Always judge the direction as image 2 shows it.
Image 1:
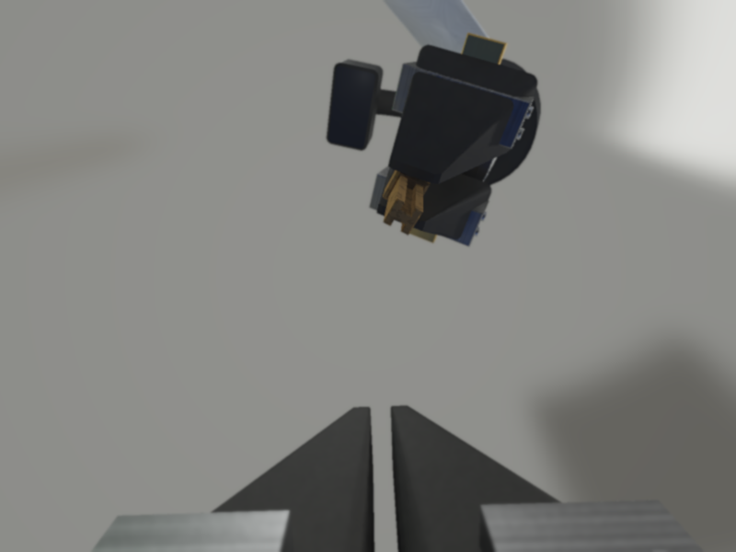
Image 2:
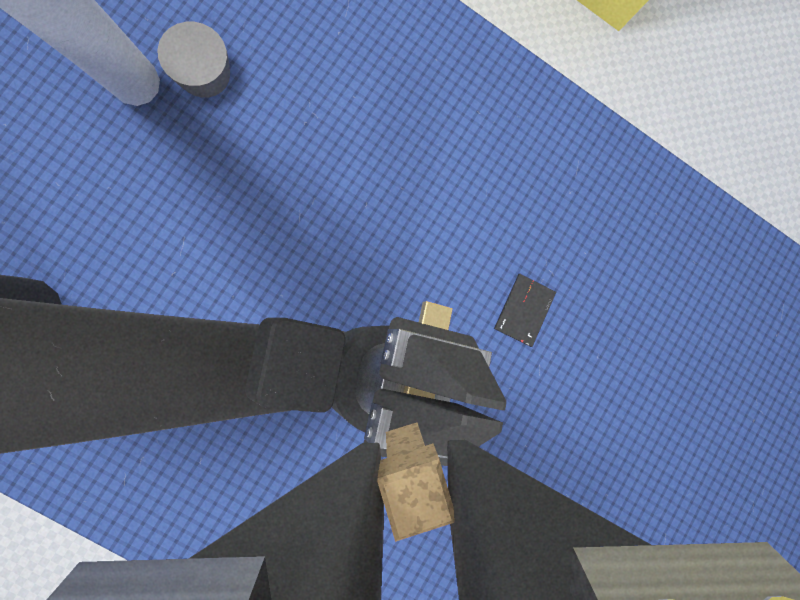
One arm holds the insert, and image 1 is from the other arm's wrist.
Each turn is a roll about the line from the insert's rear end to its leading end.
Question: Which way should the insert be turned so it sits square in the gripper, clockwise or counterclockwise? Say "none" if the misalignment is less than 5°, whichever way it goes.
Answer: Clockwise
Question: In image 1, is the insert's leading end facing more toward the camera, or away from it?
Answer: Toward
